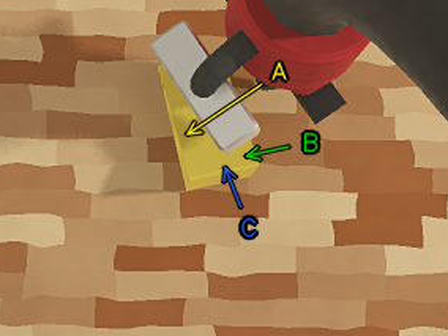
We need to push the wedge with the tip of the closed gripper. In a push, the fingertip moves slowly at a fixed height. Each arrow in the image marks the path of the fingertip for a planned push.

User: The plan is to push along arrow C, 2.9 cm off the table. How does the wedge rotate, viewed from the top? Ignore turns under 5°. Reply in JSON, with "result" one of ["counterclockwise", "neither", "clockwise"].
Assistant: {"result": "neither"}

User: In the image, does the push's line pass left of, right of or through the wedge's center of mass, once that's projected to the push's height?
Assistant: Through it

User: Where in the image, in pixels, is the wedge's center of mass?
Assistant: [209, 135]

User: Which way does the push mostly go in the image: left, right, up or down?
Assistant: up

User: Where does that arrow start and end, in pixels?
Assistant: From [240, 207] to [225, 167]
